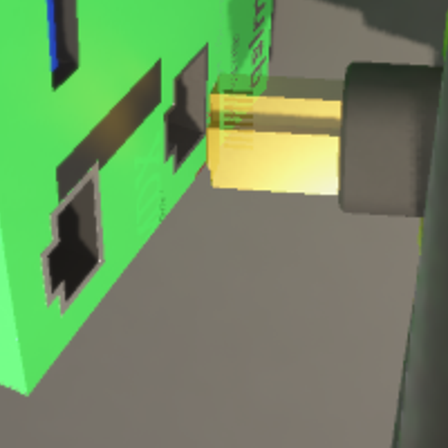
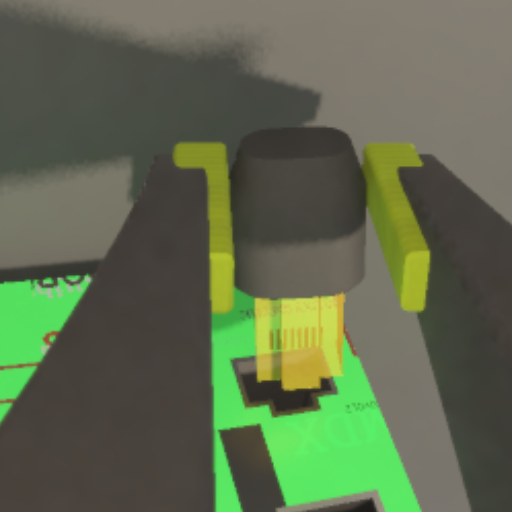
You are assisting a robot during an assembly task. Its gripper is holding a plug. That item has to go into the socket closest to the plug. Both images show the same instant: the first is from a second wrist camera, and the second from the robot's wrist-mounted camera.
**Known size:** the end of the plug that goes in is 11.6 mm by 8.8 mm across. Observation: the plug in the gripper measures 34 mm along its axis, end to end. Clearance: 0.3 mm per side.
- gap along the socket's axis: 3.6 mm
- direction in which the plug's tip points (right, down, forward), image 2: [0.06, 0.90, 0.44]
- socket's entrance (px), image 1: [190, 108]
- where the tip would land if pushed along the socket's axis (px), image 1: [186, 120]
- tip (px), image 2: [297, 365]
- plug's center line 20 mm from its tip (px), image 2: [297, 243]
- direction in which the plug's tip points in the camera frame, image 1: [-1.00, -0.06, 0.04]
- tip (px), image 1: [214, 129]
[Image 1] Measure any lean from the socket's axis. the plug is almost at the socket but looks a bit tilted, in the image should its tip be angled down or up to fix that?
its tip should be angled up.
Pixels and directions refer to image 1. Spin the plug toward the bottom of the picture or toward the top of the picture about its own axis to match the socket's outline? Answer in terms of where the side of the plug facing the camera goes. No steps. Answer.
down
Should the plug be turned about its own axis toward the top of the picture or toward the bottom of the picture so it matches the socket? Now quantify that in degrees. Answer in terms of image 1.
13° down
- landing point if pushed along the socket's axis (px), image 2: [293, 380]
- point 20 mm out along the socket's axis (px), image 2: [306, 283]
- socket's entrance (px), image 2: [284, 376]
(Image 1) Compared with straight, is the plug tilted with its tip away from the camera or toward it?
It's tilted with its tip toward the camera.
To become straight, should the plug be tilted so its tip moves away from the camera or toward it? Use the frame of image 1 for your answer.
It should be tilted so its tip moves away from the camera.
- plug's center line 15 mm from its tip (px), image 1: [343, 137]
